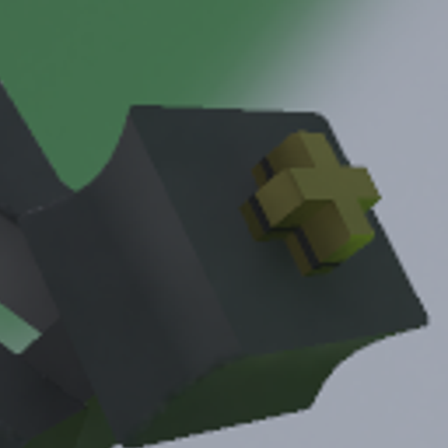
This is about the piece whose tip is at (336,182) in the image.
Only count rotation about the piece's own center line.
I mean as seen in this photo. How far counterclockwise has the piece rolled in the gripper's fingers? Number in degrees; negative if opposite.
-15
